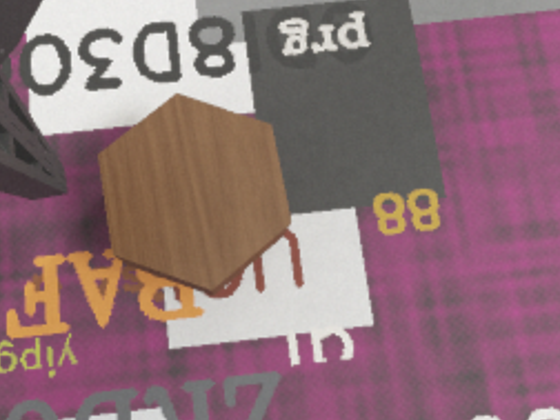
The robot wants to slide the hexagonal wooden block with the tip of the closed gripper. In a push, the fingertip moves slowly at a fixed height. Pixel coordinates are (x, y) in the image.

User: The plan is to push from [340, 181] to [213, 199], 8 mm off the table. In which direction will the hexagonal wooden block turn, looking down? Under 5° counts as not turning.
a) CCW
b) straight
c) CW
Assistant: b
